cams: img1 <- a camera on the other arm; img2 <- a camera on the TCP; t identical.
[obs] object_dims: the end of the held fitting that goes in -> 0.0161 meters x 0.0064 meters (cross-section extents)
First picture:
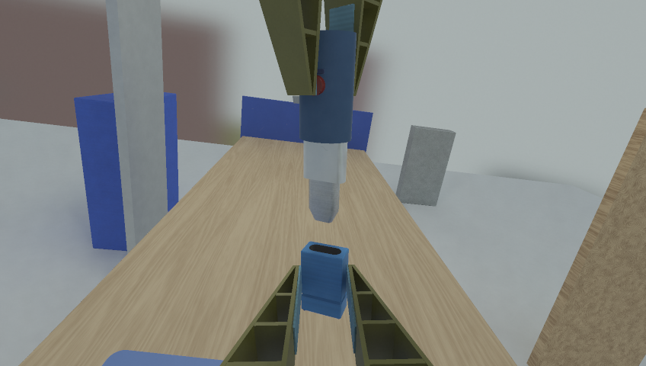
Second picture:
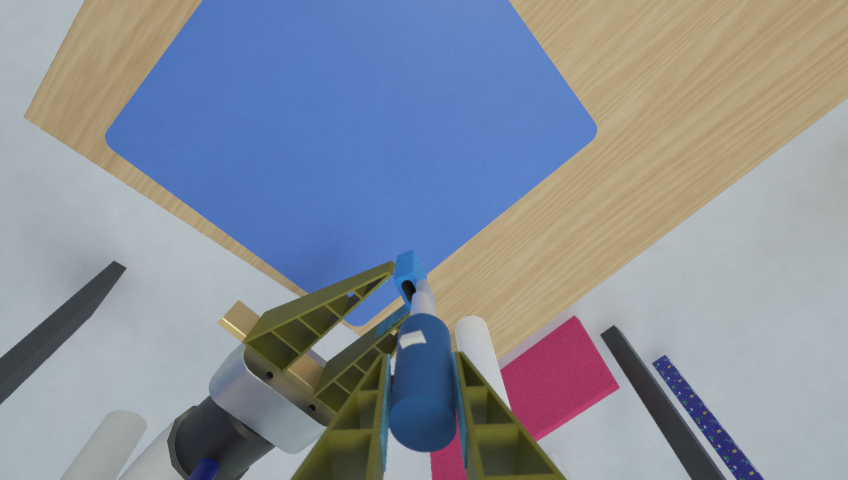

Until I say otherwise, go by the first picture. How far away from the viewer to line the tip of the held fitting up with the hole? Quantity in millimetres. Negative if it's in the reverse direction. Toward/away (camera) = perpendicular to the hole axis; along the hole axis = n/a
-12.1
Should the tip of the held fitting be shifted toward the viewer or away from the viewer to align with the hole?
toward
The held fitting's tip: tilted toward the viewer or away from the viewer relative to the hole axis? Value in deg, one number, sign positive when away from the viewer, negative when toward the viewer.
+2
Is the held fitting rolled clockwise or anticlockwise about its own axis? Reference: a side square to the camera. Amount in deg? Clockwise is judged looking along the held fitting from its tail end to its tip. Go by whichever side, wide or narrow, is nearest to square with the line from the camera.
clockwise, 24°
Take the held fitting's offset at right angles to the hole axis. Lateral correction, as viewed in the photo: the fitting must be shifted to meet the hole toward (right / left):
Right
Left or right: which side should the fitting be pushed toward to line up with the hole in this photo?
right
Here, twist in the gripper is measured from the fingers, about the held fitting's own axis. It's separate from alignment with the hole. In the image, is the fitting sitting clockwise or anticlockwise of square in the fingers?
anticlockwise
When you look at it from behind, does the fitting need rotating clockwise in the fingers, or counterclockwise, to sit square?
clockwise
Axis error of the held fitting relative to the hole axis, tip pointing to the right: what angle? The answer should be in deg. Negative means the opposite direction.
-1
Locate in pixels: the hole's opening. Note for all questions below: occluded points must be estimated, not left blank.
(325, 249)
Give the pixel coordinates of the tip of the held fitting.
(323, 220)
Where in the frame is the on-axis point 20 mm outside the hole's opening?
(325, 211)
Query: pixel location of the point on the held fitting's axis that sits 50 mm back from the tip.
(325, 122)
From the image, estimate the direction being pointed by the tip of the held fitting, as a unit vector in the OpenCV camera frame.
[-0.02, 0.94, 0.33]
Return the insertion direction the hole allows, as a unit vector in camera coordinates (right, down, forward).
[-0.01, 0.96, 0.29]
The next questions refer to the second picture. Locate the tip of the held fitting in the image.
(426, 286)
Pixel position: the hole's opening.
(410, 292)
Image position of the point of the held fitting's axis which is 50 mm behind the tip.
(424, 349)
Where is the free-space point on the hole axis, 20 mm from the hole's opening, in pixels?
(410, 312)
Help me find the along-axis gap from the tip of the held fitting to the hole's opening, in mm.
10.2 mm
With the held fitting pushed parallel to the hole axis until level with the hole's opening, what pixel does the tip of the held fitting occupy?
(425, 277)
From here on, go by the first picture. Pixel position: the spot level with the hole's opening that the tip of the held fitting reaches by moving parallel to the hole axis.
(323, 238)
